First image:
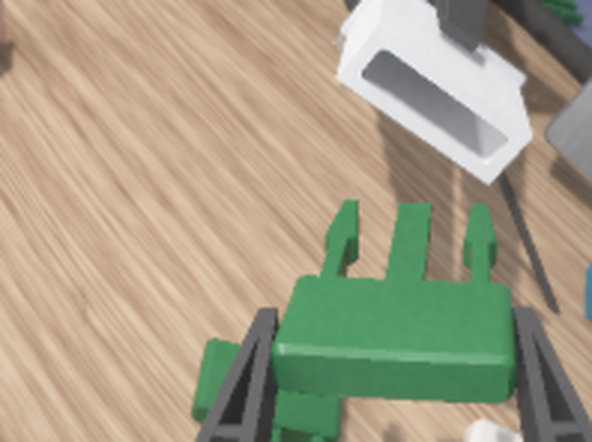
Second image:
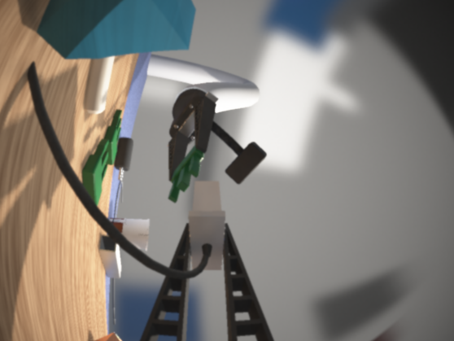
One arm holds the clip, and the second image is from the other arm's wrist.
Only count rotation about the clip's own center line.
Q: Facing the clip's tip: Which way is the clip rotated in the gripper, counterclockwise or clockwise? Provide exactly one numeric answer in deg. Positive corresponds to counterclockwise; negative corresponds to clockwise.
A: 0
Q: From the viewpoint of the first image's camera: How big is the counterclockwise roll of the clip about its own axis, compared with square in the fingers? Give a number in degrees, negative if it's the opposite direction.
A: 0
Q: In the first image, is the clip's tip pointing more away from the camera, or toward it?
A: Away
